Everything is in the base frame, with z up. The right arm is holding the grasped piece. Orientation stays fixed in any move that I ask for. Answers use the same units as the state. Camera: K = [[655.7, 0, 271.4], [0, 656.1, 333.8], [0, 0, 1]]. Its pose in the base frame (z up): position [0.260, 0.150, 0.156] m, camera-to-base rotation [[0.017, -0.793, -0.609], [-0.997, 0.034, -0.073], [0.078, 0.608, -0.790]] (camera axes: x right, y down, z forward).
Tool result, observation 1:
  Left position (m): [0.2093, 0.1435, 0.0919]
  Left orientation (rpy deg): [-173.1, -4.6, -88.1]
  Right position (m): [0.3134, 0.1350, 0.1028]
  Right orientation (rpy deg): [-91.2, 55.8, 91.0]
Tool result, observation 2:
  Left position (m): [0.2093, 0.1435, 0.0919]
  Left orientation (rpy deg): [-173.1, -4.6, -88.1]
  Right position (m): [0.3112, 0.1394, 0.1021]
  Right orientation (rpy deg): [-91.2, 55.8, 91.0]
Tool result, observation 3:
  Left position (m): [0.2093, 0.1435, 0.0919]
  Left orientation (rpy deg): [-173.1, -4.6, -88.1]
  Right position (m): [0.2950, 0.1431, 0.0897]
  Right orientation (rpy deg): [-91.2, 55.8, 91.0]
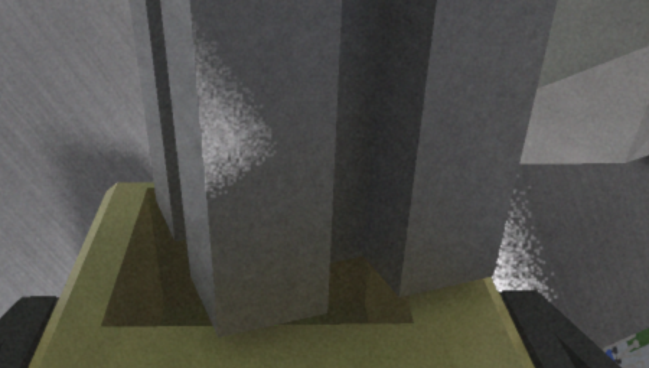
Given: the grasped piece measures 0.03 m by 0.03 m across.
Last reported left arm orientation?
[-173.1, -4.6, -88.1]
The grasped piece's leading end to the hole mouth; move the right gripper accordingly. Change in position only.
[-0.0016, 0.0057, -0.0007]
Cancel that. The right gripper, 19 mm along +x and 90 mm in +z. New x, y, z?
[0.3140, 0.1431, 0.1797]
